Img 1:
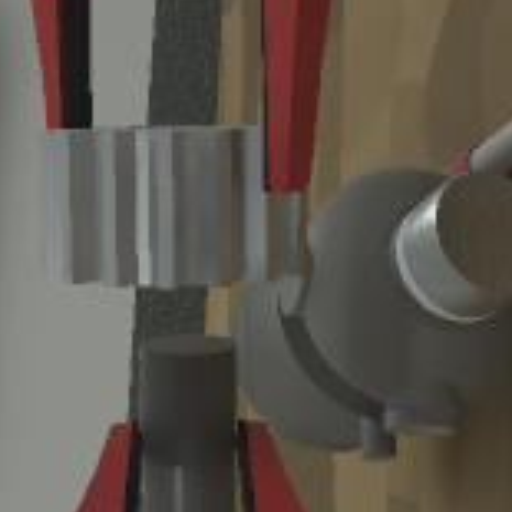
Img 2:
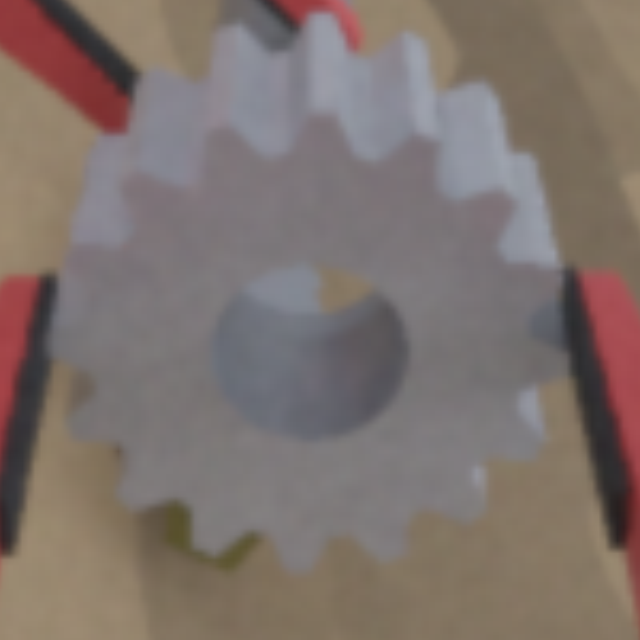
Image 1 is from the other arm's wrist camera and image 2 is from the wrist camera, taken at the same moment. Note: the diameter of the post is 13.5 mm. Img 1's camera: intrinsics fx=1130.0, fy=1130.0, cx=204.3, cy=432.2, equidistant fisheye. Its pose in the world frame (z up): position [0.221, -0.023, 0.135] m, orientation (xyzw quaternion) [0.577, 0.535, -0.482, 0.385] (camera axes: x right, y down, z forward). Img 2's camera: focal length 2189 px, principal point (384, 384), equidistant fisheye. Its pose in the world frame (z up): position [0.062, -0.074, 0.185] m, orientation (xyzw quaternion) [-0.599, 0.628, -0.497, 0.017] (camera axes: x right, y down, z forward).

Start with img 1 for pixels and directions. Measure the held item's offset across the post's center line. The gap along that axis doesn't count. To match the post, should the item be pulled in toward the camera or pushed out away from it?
Pulled in

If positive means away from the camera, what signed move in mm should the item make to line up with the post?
-1.3 mm

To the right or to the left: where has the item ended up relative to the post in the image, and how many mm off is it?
To the left, 1.8 mm

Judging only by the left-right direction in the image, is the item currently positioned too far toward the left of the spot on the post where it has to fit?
Yes
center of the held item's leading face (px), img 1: (174, 267)
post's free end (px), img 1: (188, 343)
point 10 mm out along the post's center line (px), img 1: (187, 272)
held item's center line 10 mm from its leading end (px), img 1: (173, 195)
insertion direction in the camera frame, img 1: [0.01, 0.96, 0.28]
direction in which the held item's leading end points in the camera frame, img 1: [0.01, 0.96, 0.28]
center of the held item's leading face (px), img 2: (308, 235)
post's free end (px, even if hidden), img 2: (281, 184)
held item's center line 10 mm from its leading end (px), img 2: (309, 294)
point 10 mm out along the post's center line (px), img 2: (280, 236)
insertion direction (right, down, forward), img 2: [-0.03, -0.49, 0.87]
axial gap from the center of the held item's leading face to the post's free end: 10.4 mm
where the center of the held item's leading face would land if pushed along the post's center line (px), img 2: (308, 180)
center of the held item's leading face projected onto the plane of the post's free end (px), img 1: (175, 342)
